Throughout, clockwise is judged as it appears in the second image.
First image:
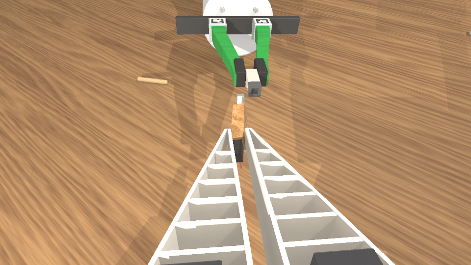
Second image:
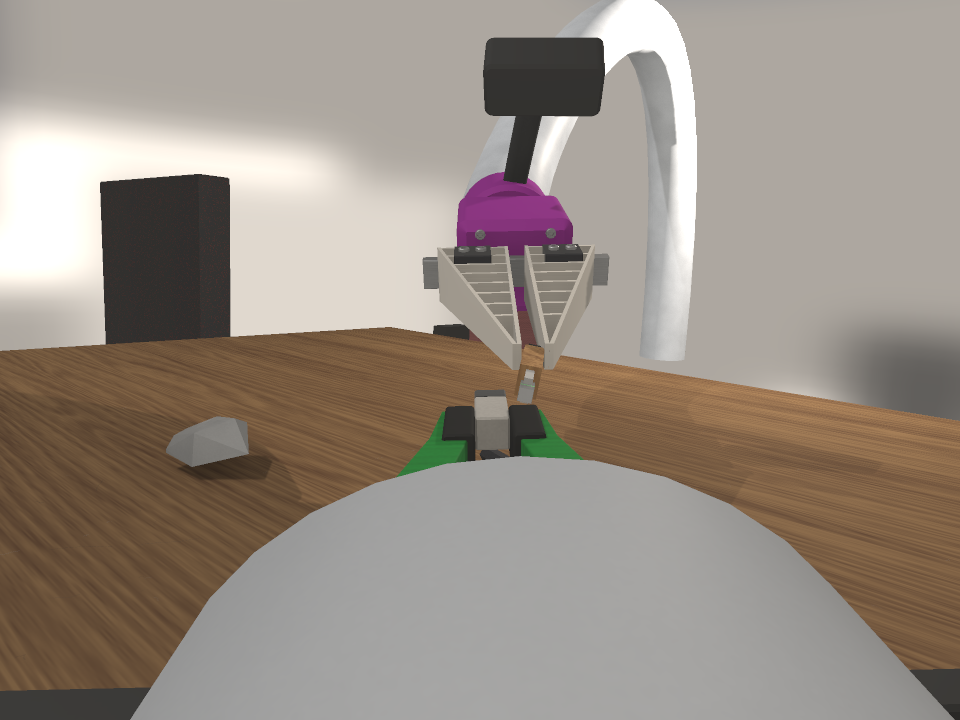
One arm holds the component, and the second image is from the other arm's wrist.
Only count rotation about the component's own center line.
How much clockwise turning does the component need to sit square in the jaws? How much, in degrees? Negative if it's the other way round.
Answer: -12
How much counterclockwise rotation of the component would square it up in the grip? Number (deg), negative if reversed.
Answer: 12
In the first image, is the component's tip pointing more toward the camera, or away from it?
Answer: away
